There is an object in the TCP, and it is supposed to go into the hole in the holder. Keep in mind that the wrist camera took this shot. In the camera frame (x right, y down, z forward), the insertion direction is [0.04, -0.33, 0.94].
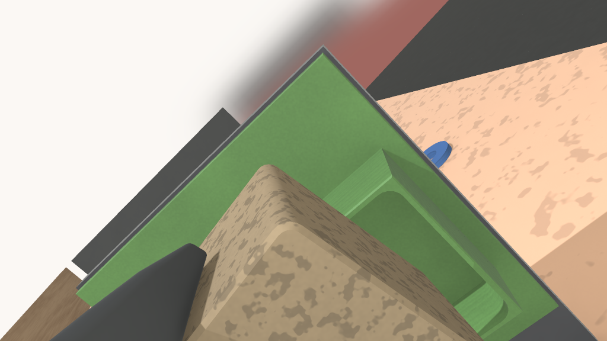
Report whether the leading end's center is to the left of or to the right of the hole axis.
Left

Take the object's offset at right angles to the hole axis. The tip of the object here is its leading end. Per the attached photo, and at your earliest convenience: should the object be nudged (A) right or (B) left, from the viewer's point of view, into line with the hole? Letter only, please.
A

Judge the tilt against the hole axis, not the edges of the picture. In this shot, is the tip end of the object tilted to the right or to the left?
It's tilted to the left.

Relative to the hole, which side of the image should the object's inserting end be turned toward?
Right

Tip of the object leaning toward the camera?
No

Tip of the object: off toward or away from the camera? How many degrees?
Away, 6°

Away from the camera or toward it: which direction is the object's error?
Toward the camera.

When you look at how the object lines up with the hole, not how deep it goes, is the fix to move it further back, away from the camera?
Yes

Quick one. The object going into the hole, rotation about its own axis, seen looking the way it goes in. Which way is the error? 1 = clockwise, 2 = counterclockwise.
2

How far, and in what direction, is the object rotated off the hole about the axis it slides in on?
8 degrees counterclockwise
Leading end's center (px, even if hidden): (286, 303)
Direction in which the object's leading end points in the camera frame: [-0.14, -0.21, 0.97]
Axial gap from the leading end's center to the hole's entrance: 20.8 mm
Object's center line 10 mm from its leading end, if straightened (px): (283, 332)
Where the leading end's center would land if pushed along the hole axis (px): (292, 256)
